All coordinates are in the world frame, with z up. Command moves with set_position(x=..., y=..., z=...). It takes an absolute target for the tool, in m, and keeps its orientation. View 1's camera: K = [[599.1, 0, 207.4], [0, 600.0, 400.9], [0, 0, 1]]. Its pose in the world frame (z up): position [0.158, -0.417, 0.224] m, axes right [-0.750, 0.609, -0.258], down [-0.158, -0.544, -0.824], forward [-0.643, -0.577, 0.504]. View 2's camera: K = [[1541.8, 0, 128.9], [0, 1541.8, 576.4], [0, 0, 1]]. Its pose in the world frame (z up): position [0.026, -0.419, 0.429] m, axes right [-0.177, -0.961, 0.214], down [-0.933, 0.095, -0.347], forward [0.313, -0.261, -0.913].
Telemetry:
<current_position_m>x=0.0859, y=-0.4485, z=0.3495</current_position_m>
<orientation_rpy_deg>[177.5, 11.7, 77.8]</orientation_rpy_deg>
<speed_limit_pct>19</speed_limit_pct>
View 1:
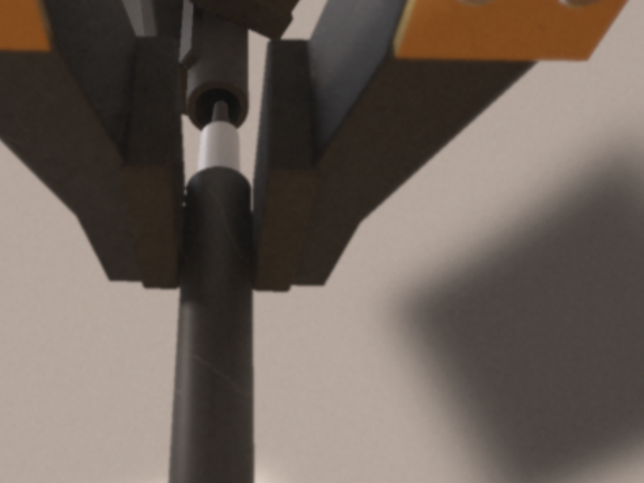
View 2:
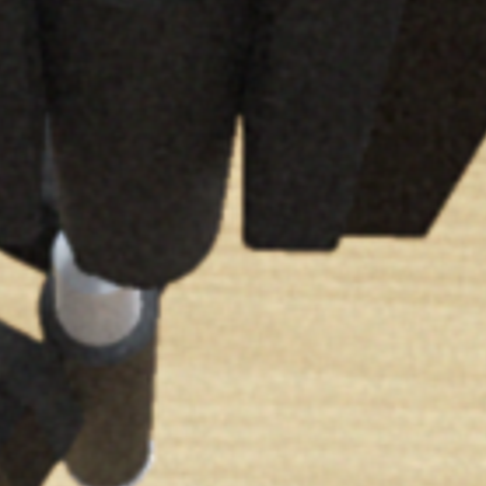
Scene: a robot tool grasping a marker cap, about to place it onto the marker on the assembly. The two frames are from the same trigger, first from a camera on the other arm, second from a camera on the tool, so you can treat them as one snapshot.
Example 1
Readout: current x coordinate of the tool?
0.0859

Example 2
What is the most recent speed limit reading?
19%
